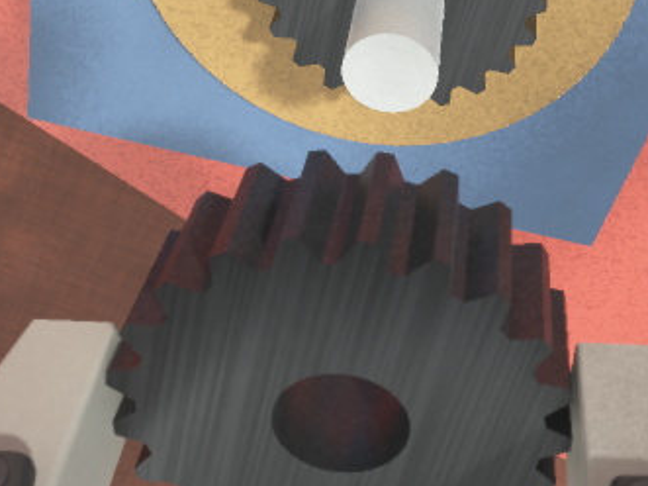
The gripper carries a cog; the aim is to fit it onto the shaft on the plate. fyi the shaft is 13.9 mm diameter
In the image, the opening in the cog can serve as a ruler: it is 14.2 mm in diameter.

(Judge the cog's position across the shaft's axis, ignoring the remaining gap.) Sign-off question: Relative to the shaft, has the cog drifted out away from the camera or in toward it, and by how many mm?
Out away from the camera, 4.5 mm
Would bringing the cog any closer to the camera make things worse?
No
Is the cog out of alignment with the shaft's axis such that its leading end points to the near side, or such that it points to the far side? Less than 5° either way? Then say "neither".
Far side
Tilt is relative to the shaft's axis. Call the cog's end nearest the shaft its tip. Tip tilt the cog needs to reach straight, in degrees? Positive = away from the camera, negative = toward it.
-7°
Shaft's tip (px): (389, 74)
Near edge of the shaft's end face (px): (395, 34)
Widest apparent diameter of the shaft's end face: 96 px
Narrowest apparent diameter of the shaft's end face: 78 px
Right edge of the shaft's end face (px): (437, 81)
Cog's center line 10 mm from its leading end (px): (347, 388)
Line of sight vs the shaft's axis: 36°
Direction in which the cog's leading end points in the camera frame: [0.02, -0.52, 0.86]
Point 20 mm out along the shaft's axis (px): (376, 163)
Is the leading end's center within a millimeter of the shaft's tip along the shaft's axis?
No
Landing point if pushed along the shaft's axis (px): (392, 99)
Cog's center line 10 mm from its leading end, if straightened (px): (350, 396)
